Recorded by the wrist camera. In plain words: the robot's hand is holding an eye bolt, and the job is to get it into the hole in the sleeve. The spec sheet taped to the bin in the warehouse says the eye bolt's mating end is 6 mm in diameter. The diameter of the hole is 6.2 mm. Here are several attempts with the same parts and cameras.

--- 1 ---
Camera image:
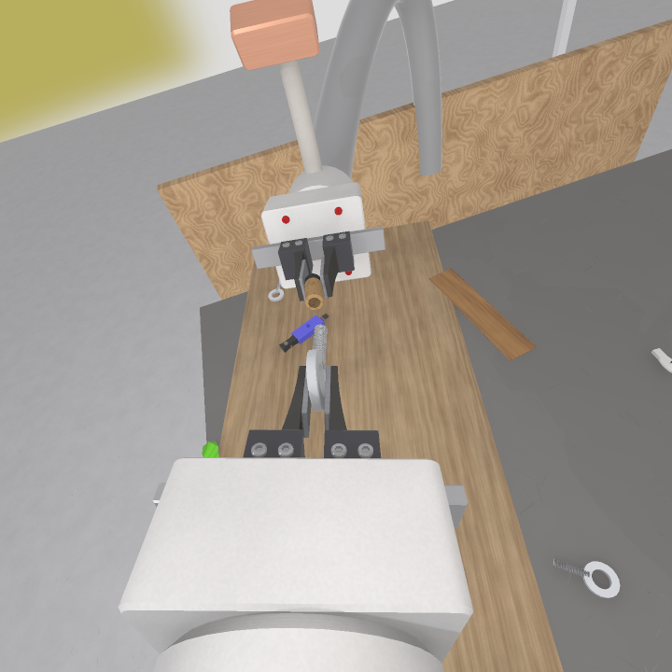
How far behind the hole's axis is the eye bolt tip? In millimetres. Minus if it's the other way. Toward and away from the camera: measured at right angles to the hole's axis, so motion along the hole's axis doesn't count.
-0.8

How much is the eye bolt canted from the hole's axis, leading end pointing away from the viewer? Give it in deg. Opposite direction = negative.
-1.8
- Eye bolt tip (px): (320, 329)
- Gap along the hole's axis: 25.1 mm

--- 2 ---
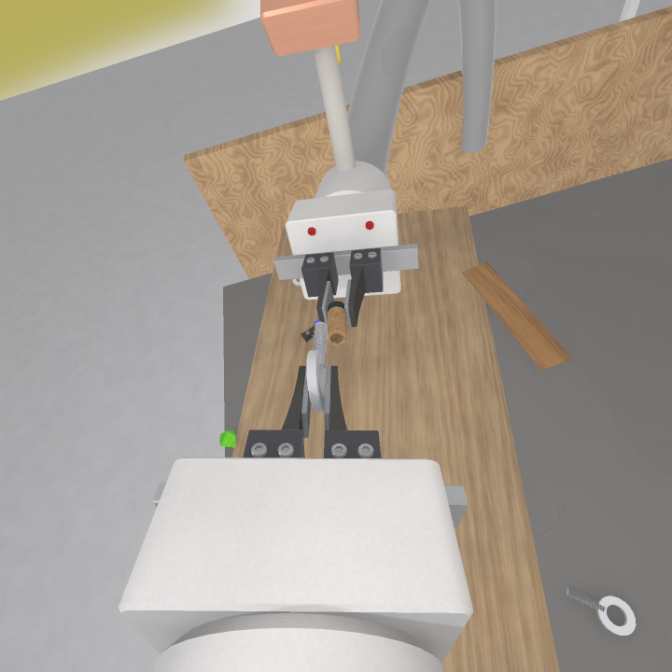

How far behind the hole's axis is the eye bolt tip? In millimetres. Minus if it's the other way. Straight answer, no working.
-8.2

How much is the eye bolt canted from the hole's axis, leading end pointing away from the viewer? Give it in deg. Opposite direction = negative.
0.0
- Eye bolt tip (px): (320, 326)
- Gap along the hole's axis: 1.3 mm

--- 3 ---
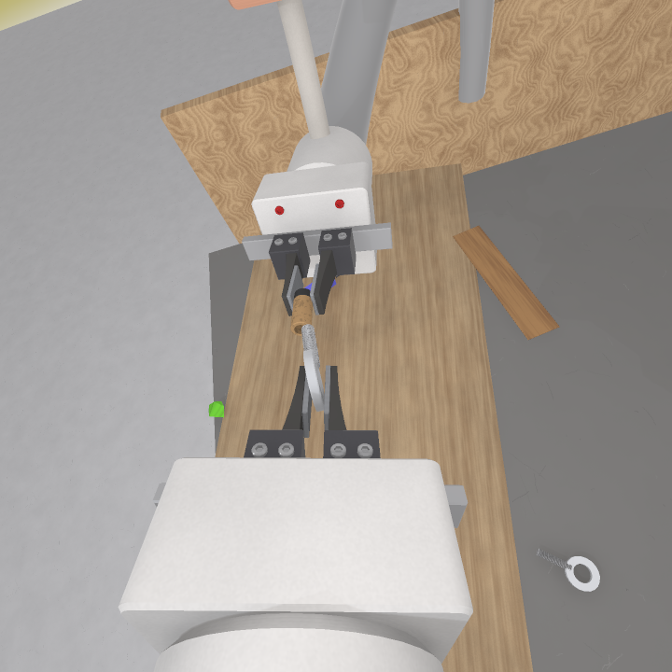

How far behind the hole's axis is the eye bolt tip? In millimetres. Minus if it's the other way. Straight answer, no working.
-1.5

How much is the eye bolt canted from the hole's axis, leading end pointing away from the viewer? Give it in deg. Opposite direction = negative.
+10.2
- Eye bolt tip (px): (307, 329)
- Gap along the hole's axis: 0.7 mm

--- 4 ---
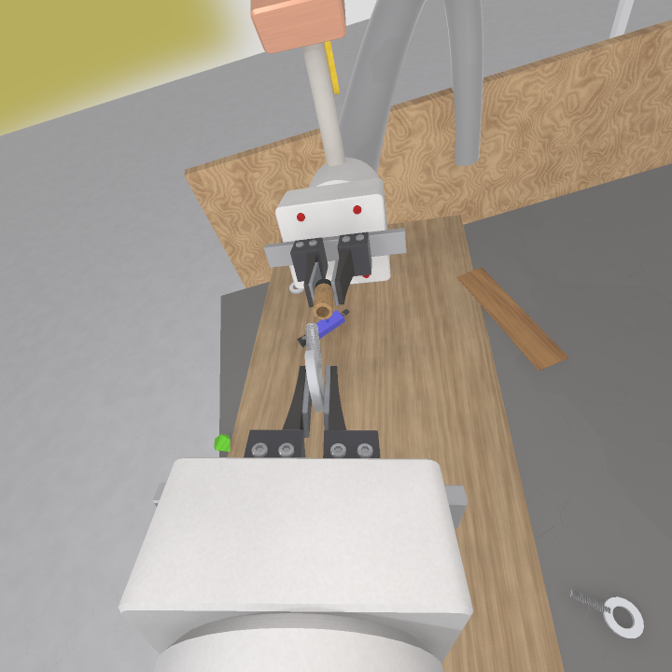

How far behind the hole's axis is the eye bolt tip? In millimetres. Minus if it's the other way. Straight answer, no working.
+2.0

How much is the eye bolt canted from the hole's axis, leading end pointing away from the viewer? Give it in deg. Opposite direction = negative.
-1.8
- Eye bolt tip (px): (311, 327)
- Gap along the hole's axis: 10.1 mm

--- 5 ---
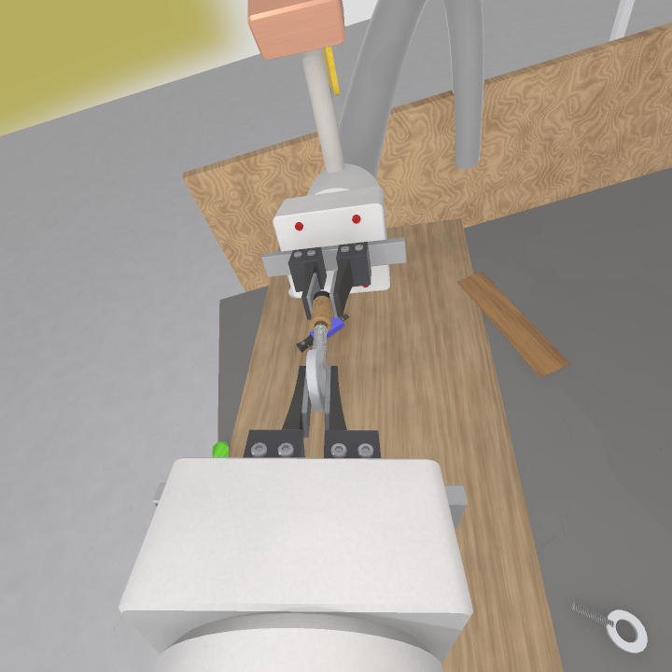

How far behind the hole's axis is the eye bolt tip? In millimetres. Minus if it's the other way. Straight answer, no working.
0.0

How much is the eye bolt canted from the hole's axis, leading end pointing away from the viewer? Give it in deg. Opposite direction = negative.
0.0
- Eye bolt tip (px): (320, 329)
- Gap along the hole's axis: 2.6 mm

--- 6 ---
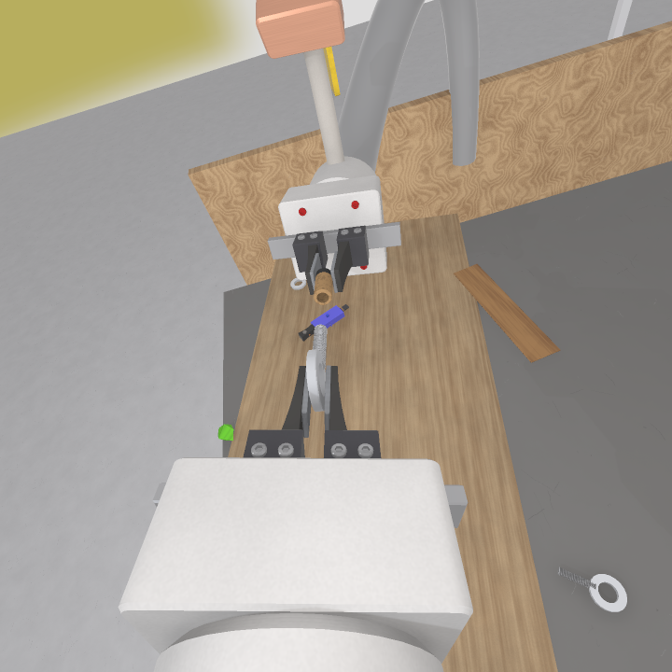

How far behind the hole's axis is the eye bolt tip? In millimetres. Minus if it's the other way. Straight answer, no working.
0.0

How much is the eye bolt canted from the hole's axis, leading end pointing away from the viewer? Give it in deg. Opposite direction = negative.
-0.1
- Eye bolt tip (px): (320, 329)
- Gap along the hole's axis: 27.0 mm

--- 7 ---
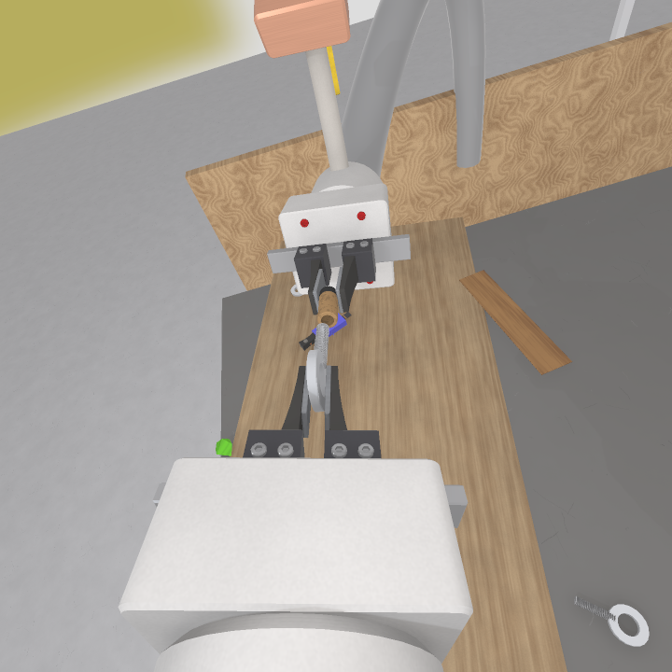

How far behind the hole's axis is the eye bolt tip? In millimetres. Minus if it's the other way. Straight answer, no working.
-0.1

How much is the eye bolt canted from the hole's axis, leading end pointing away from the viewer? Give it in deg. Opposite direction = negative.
-1.7
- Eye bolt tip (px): (322, 327)
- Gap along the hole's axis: 6.0 mm

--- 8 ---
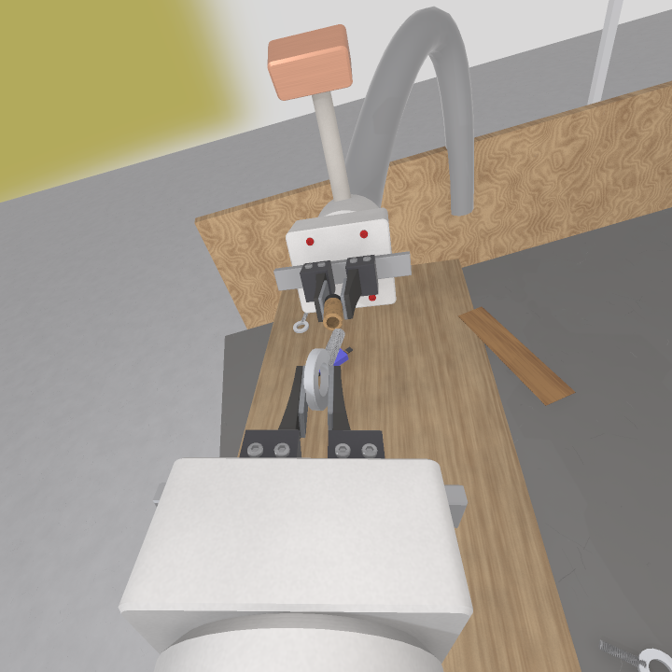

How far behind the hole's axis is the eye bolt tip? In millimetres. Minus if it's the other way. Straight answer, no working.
+0.1

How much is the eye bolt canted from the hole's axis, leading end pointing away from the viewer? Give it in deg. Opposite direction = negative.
-4.5
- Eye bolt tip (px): (339, 333)
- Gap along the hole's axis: 10.3 mm
